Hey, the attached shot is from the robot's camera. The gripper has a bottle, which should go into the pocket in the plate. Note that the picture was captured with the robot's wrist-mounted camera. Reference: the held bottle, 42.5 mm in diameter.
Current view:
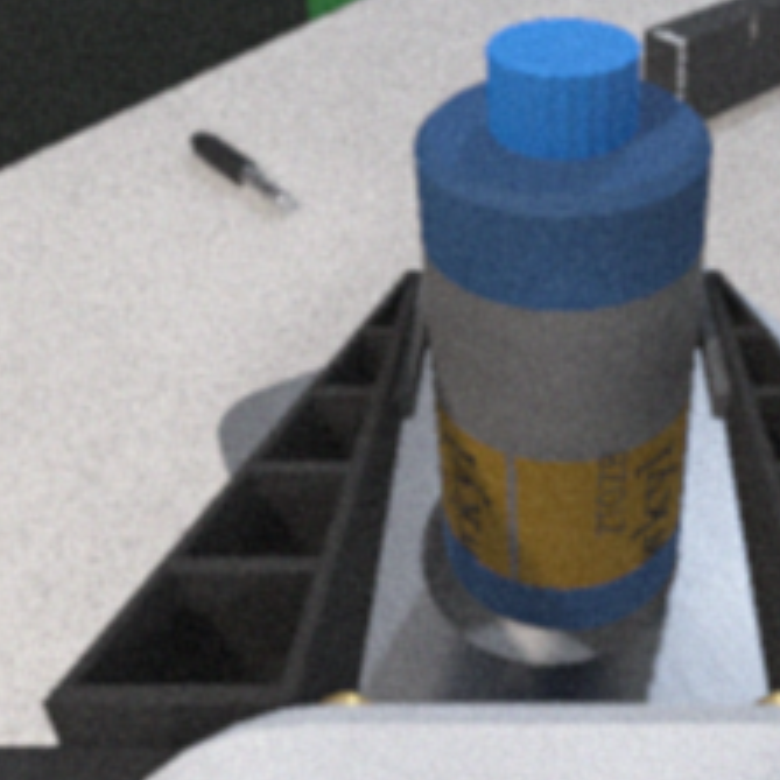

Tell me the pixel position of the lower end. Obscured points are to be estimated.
[563, 530]
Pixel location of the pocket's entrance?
[550, 539]
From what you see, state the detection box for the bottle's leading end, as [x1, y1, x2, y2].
[457, 450, 668, 627]
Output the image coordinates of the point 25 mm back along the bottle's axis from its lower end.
[563, 428]
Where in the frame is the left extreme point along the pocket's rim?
[421, 540]
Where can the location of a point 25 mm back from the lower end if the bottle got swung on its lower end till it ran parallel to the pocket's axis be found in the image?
[563, 428]
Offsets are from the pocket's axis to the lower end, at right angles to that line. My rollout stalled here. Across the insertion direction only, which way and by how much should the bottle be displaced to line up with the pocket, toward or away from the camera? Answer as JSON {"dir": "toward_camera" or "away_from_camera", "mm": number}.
{"dir": "away_from_camera", "mm": 3.8}
